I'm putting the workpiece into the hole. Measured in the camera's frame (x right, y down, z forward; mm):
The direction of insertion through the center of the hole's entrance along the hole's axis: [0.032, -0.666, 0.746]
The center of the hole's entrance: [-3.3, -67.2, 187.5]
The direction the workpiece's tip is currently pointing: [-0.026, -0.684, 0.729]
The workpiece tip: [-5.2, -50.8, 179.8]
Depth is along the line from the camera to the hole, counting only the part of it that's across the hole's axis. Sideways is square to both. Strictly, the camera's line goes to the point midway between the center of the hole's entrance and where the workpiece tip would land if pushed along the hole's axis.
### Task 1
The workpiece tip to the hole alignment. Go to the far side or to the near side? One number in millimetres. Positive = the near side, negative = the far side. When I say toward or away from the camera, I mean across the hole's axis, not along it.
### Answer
7.3
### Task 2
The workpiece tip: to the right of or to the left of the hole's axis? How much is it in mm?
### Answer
Left, 0.5 mm
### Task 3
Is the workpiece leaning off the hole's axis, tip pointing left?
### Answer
Yes
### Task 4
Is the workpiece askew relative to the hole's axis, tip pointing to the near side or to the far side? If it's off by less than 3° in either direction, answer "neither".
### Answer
neither
